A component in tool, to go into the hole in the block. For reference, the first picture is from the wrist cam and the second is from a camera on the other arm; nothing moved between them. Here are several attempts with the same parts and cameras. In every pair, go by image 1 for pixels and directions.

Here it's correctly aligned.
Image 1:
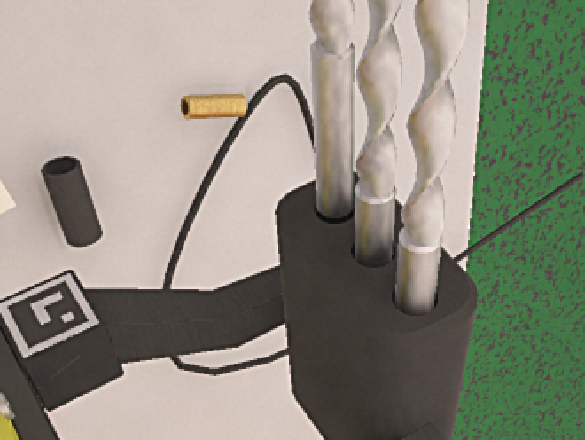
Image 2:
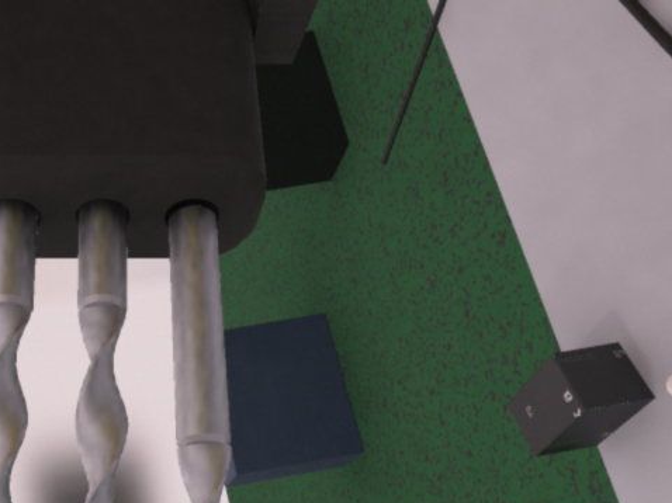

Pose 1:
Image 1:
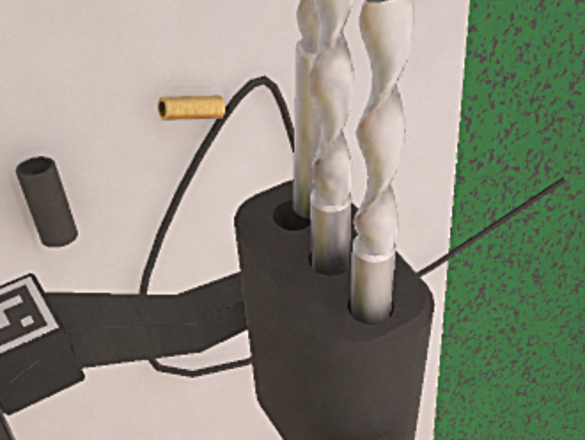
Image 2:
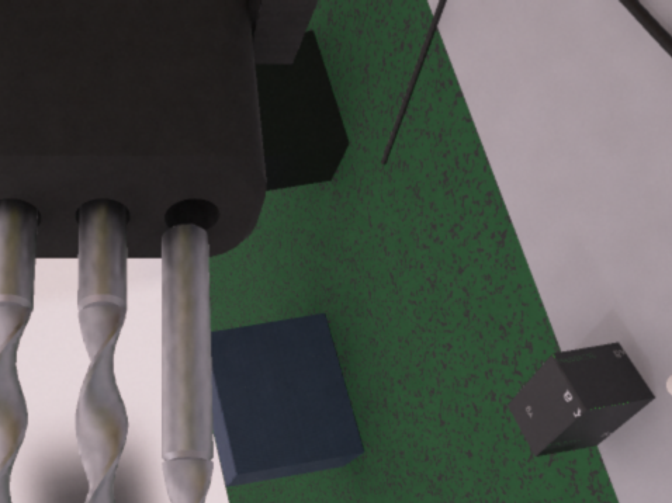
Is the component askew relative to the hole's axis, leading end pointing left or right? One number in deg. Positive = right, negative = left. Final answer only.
-3
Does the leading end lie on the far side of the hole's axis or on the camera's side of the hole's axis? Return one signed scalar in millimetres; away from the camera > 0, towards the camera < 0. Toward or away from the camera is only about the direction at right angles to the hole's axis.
+1
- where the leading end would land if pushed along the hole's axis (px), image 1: (311, 210)
